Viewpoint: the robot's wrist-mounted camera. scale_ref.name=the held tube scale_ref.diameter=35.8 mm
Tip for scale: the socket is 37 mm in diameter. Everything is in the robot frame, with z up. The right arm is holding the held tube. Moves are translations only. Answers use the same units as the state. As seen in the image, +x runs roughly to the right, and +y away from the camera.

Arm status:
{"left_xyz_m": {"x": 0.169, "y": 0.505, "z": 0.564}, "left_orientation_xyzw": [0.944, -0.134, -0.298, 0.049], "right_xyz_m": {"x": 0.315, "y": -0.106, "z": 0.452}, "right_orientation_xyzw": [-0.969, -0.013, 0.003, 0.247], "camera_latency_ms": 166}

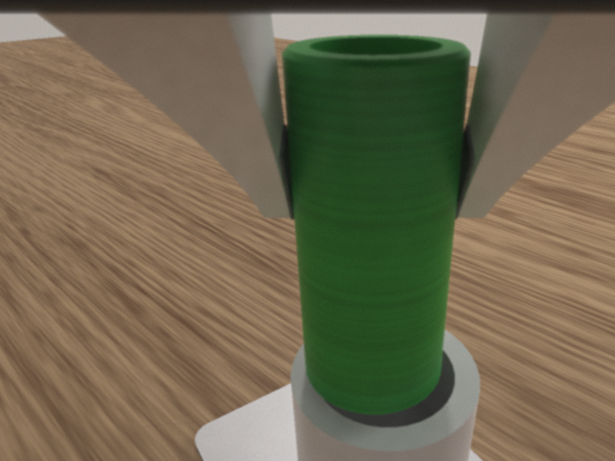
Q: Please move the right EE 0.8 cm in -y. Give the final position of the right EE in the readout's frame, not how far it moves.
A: {"x": 0.315, "y": -0.114, "z": 0.452}
